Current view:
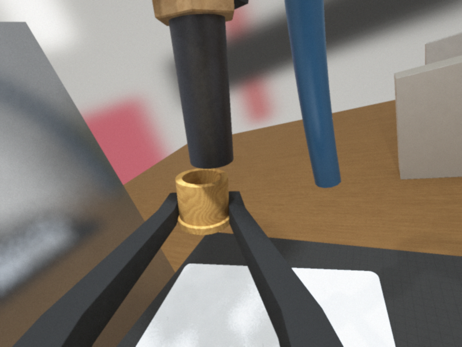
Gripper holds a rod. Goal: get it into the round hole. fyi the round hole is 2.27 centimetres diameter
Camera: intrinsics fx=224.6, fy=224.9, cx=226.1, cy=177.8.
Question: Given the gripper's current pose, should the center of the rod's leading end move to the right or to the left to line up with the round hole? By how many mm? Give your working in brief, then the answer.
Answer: Tip at (211,159), round hole at (202,176)
Gap along the axis ≈ 12.5 mm
Pushed straight in, it lands at (213,182)
Its miss has a component of 10.7 px to the right
Scale that way ≈ 1.81 px/mm
Offset = 10.7 / 1.81 = 5.9 mm
So: 5.9 mm left
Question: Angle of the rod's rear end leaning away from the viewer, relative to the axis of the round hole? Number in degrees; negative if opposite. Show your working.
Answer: If it were straight, the rod would be seen about 73° from end-on
It's seen about 68° from end-on
Its rear end leans 73 - 68 = 5° toward the viewer, so its tip points away from the viewer
So: -5
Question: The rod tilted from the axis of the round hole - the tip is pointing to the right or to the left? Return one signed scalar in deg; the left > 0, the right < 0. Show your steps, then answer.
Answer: Tip at (211,159)
50 mm back along its center line: (200,48)
If it were straight, that would be at (206,49)
The difference has a component of 6.6 px to the left
At about 2.36 px/mm, that's 6.6 / 2.36 = 2.8 mm
Its rear end leans asin(2.8 / 50) = 3° that way, so its tip points to the right
So: -3
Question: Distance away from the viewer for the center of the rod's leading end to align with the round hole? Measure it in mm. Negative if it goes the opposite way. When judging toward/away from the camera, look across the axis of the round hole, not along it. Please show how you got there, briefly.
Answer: Tip at (211,159), round hole at (202,176)
Gap along the axis ≈ 12.5 mm
Pushed straight in, it lands at (213,182)
Its miss has a component of 6.2 px toward the viewer
Scale that way ≈ 0.67 px/mm
Offset = 6.2 / 0.67 = 9.3 mm
So: 9.3
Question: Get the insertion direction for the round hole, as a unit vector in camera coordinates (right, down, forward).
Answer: [0.02, 0.93, 0.37]
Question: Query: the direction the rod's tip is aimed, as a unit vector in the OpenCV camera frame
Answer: [0.07, 0.89, 0.45]
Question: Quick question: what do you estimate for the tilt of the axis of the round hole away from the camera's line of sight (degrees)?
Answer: 69
